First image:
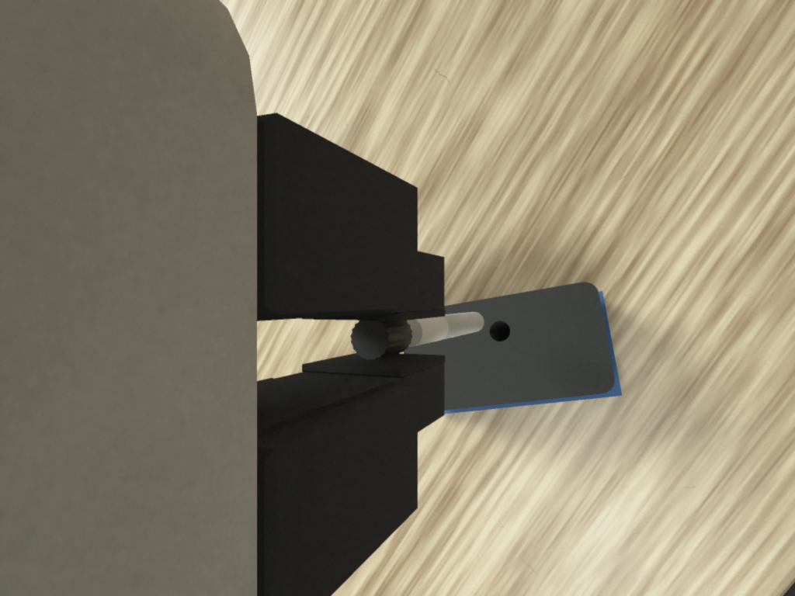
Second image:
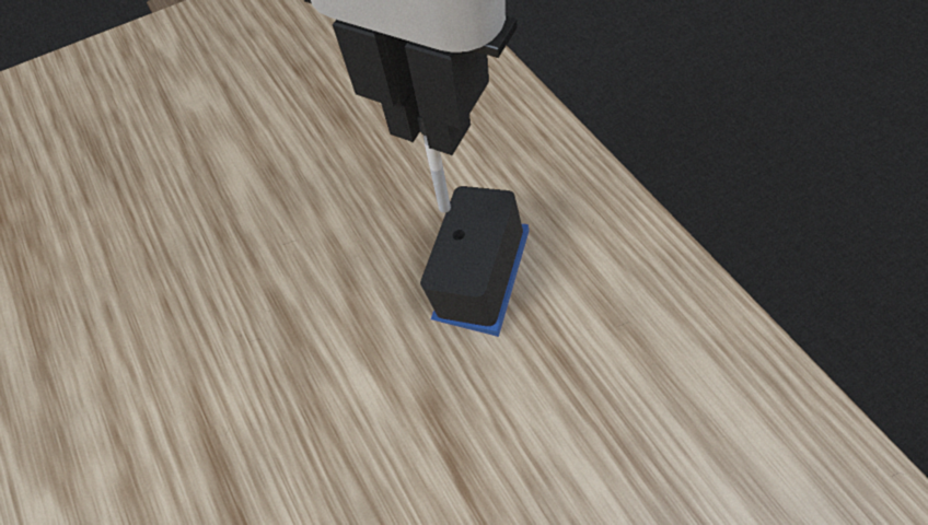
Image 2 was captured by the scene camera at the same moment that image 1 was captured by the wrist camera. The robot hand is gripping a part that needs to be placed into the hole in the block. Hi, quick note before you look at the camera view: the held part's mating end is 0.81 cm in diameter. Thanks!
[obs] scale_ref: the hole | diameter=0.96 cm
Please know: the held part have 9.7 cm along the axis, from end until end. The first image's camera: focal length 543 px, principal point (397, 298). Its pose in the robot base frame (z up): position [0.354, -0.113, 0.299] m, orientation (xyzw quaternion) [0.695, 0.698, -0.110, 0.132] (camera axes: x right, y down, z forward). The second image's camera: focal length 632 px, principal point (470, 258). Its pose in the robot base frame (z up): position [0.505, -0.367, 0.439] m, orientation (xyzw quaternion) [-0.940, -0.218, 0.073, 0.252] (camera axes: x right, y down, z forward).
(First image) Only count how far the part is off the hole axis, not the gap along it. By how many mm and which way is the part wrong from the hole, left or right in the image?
3.1 mm left
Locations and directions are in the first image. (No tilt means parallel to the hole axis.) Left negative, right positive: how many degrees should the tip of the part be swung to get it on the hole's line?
-2°
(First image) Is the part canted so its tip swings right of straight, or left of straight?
Right
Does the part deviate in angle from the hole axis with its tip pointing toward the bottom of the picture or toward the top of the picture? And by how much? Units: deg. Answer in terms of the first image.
Up, 9 degrees
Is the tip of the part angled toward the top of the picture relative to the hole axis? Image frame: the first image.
Yes
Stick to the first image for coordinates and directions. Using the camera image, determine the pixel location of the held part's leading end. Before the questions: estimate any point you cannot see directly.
(474, 321)
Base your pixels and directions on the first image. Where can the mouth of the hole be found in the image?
(499, 331)
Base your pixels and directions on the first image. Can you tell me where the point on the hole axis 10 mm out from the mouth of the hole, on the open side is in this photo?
(495, 329)
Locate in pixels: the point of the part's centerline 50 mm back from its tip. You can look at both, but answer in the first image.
(434, 328)
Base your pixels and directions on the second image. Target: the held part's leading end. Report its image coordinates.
(444, 208)
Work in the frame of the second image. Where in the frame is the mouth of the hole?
(458, 234)
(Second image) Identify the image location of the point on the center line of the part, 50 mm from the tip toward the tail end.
(435, 163)
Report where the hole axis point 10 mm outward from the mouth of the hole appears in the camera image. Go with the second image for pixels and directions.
(455, 227)
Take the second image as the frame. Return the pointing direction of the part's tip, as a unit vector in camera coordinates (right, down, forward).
[0.08, 0.48, 0.88]
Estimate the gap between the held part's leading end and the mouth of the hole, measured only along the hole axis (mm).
36.4 mm
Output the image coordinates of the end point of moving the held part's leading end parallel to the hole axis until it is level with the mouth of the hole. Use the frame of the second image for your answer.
(456, 238)
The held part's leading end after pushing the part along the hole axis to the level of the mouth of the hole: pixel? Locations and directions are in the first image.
(493, 330)
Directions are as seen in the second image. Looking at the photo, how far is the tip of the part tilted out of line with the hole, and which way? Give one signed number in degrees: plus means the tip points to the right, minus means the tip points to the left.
-6°
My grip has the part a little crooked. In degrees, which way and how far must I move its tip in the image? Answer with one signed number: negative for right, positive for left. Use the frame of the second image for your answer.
-6°
